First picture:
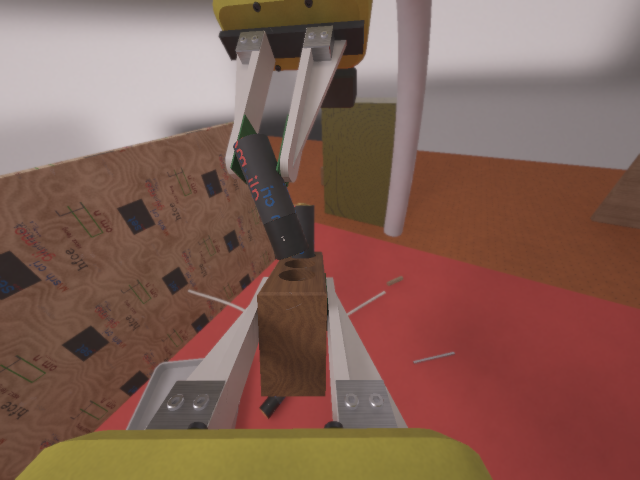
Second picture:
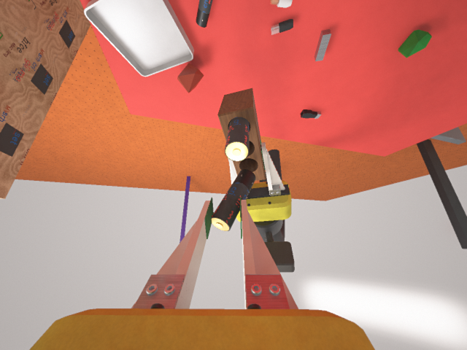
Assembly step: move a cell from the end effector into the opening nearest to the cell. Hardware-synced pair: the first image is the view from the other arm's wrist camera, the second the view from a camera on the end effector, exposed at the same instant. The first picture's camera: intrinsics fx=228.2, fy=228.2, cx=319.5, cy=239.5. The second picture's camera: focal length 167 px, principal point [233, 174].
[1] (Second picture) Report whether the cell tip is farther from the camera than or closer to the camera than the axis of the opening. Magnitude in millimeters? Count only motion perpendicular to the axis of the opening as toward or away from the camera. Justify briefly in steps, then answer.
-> The second picture: leading end at [247, 175], opening at [248, 165]
The first picture: leading end at [293, 253], opening at [297, 274]
Let g be the gap along the axis, d the offset away from the second picture's camera, and s the offset to the right in the second picture
s ≈ -1.2 mm
In the second picture it looks 12.1 mm out along the axis: 0.64 g + 0.77 d = 12.1
In the first picture it looks 12.7 mm out along the axis: 0.95 g - 0.3 d - 0.09 s = 12.7
Solving: g = 14.4 mm, d = 3.7 mm
Final answer: 3.7 mm farther
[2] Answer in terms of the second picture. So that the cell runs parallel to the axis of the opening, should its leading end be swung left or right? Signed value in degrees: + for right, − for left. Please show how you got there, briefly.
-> Leading end at [247, 175]
50 mm back along its center line: [229, 207]
If it were straight, that would be at [247, 211]
The difference has a component of 18.0 px left
At about 1.01 px/mm, that's 18.0 / 1.01 = 17.8 mm
Its back end leans asin(17.8 / 50) = 21° that way, so its leading end points right
Final answer: -21
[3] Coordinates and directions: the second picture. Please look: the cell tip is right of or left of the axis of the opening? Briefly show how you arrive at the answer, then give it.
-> Leading end at [247, 175], opening at [248, 165]
Gap along the axis ≈ 14.5 mm
Pushed straight in, it lands at [247, 168]
Its miss has a component of 1.0 px left
Scale that way ≈ 0.8 px/mm
Offset = 1.0 / 0.8 = 1.2 mm
Final answer: Left
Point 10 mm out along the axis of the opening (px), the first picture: [297, 259]
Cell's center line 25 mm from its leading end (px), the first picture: [278, 215]
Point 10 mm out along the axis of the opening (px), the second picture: [248, 171]
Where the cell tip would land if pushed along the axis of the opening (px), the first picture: [293, 276]
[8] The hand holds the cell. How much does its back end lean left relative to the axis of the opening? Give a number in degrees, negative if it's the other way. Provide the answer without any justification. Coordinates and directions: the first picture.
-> 20
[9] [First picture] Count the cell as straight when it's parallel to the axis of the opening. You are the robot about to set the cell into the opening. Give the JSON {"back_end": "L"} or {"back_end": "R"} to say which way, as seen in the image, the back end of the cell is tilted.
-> {"back_end": "L"}
